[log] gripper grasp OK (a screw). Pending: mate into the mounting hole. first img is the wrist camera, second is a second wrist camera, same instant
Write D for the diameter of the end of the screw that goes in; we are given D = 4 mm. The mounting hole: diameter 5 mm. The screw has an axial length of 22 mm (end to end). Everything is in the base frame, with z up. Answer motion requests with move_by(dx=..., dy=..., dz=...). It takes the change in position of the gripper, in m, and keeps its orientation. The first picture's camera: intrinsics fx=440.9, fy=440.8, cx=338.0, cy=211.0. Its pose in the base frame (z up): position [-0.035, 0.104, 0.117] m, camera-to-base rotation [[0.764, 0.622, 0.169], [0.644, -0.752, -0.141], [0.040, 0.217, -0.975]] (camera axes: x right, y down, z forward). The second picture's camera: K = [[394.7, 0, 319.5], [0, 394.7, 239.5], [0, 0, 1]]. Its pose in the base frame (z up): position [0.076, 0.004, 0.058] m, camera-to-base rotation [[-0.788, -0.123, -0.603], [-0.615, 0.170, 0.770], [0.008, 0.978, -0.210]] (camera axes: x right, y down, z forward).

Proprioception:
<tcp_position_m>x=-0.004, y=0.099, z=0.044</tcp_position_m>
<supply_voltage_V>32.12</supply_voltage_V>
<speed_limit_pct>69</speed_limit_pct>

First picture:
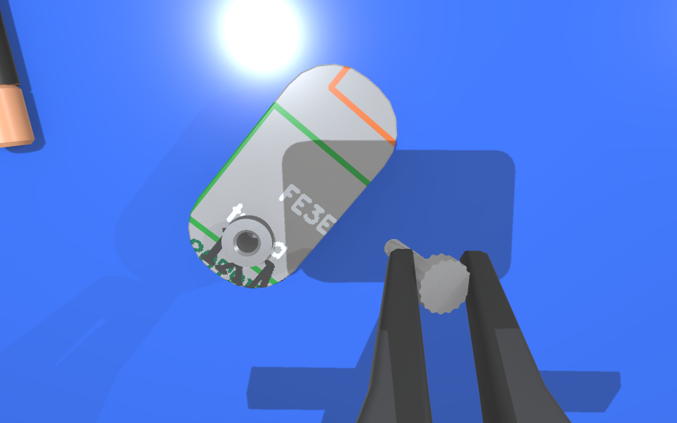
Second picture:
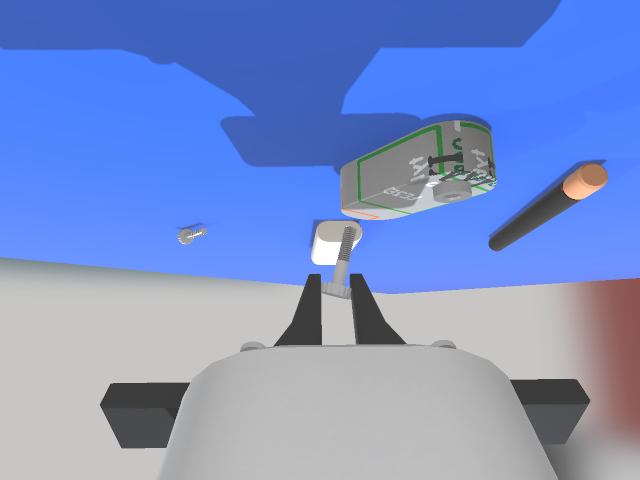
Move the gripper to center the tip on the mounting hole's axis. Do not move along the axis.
move_by(dx=-0.024, dy=-0.022, dz=0.000)
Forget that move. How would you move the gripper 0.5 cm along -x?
move_by(dx=-0.005, dy=0.000, dz=0.000)
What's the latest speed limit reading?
69%
